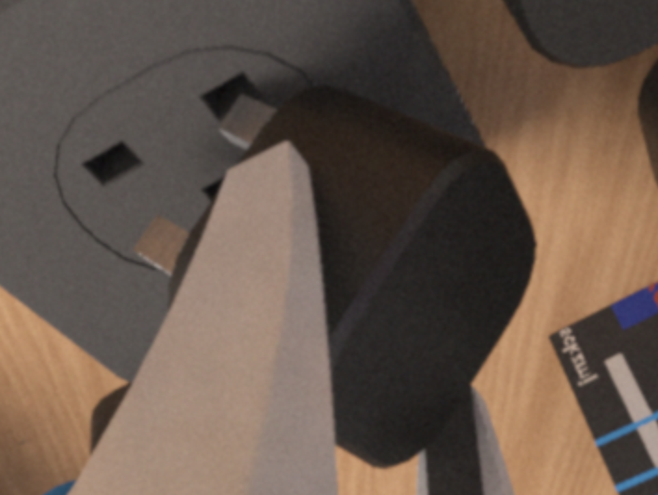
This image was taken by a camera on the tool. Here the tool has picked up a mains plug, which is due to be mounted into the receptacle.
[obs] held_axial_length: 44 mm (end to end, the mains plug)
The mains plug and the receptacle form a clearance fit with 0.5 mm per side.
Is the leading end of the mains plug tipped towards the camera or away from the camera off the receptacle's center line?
Away
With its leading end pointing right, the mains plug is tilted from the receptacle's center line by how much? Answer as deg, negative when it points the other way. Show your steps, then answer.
Leading end at (224, 205)
30 mm back along its center line: (366, 282)
If it were straight, that would be at (244, 347)
The difference has a component of 130.9 px right
At about 7.15 px/mm, that's 130.9 / 7.15 = 18.3 mm
Its tail end leans asin(18.3 / 30) = 38° that way, so its leading end points left
=> -38
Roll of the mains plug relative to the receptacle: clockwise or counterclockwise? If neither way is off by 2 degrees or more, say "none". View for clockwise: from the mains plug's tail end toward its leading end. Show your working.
Across its leading end, its midline runs from (173, 278) to (273, 133)
Matched to the receptacle, that would run from (170, 276) to (276, 136)
So it's rolled about 4° counterclockwise
=> Counterclockwise
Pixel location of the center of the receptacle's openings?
(206, 171)
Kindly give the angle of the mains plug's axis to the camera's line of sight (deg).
49 degrees
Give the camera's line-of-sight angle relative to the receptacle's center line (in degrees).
38 degrees
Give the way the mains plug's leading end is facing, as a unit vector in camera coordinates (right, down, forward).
[-0.75, -0.42, 0.50]
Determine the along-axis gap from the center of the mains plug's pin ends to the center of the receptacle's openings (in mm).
7.0 mm
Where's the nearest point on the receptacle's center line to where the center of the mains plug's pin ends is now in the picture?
(209, 198)
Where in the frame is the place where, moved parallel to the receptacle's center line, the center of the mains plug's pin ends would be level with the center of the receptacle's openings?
(220, 177)
